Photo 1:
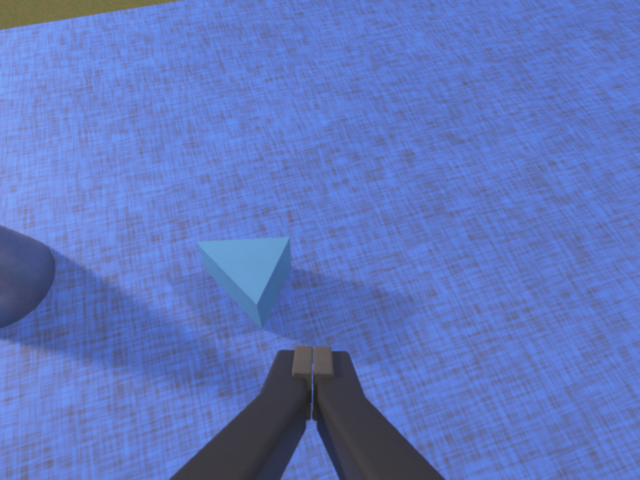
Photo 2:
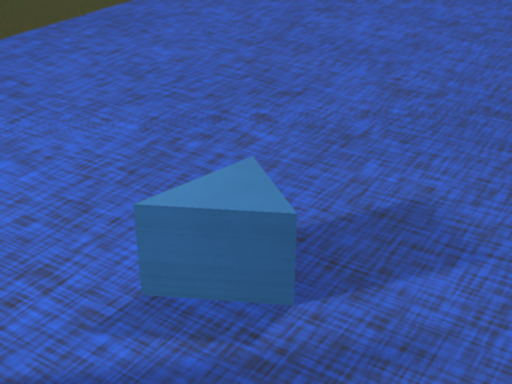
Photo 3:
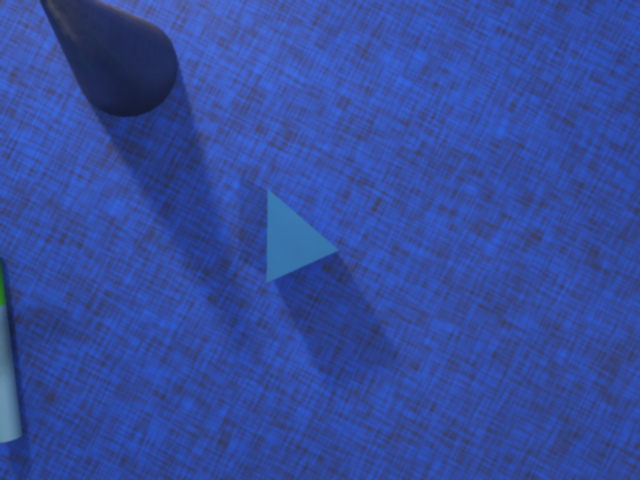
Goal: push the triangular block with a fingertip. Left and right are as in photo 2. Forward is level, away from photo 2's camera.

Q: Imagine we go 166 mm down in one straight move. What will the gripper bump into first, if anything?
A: Nothing
